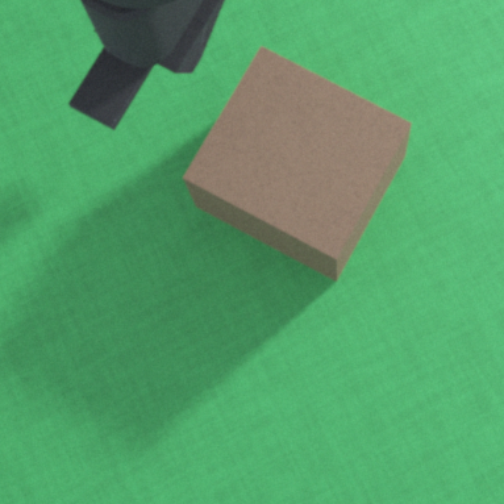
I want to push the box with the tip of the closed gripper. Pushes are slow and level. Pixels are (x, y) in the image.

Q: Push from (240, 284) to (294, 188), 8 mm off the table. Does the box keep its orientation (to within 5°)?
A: Yes.

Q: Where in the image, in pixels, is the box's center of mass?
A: (299, 166)
